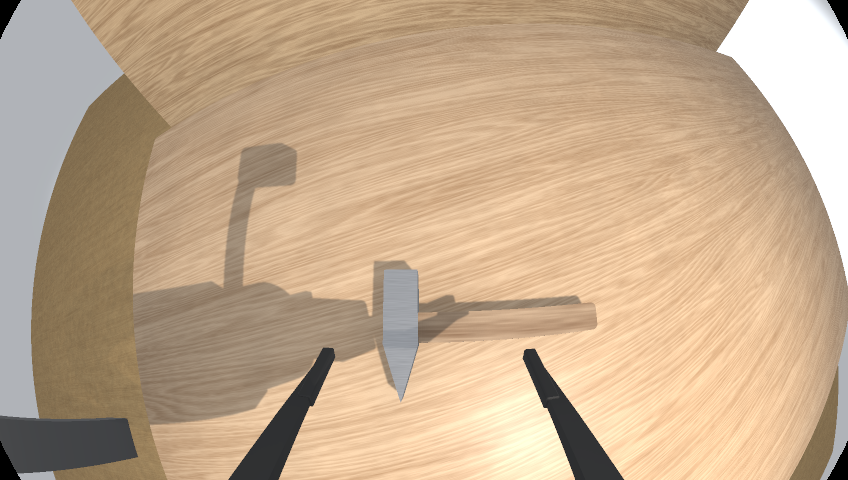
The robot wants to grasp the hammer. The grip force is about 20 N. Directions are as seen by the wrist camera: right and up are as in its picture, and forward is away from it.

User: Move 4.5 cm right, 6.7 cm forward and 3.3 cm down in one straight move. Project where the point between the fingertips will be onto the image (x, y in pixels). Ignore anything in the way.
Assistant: [484, 361]

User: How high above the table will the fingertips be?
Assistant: 1.2 cm

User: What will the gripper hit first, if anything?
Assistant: The hammer

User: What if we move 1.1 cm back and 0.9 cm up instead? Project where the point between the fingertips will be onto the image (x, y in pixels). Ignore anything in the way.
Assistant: [429, 348]

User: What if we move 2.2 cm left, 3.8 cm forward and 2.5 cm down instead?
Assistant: [395, 369]

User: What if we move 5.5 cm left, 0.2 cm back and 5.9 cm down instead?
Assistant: [338, 438]

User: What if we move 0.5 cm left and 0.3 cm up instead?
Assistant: [419, 352]

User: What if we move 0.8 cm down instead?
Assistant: [428, 369]

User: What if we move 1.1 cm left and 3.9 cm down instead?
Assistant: [409, 416]

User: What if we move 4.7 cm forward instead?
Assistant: [427, 330]
